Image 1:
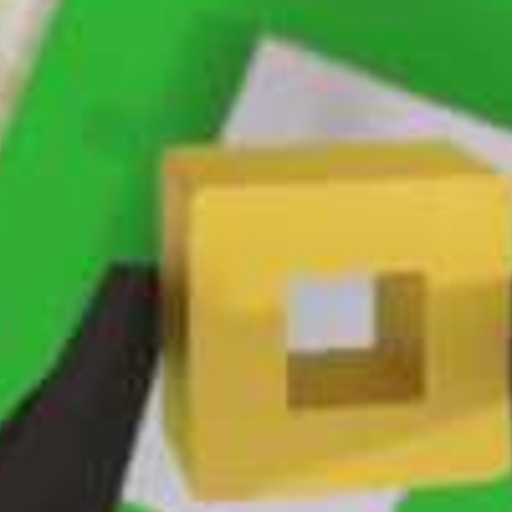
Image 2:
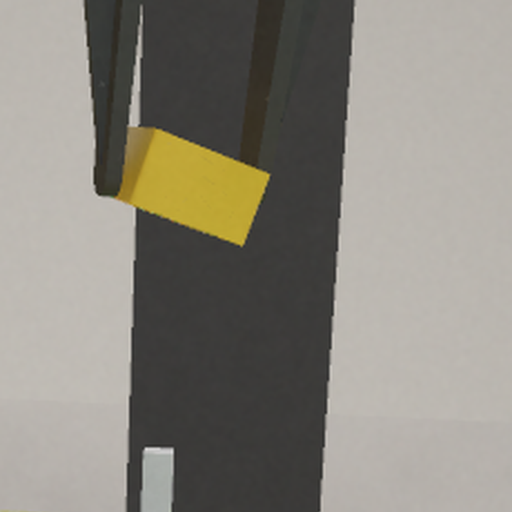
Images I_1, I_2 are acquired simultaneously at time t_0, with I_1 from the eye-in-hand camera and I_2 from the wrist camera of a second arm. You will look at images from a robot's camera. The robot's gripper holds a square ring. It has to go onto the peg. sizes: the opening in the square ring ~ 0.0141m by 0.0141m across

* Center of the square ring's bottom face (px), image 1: (310, 289)
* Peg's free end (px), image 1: (328, 240)
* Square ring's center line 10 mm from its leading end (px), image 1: (333, 315)
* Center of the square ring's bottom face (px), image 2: (168, 219)
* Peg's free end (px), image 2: (158, 450)
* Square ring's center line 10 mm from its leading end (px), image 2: (181, 182)
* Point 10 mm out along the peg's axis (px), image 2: (160, 415)
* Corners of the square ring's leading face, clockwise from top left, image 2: (97, 192), (129, 204), (244, 247), (201, 231)
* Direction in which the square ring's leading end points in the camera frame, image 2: [-0.34, 0.92, 0.21]
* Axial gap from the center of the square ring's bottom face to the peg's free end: 6.3 cm
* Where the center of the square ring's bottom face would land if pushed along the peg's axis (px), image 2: (159, 449)
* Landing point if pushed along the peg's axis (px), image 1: (334, 225)
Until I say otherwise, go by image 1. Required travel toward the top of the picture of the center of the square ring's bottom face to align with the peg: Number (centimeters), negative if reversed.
-0.2
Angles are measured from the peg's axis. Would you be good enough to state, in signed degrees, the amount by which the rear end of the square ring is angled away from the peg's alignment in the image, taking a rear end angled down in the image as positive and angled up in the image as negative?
+7.6°
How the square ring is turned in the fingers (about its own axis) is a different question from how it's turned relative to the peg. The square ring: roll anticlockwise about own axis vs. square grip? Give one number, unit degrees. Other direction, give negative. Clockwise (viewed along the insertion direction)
-1.2
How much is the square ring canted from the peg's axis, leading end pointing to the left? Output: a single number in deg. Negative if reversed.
+16.6
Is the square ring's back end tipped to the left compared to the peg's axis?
No
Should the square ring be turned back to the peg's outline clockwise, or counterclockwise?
clockwise
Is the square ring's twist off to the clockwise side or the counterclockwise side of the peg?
counterclockwise
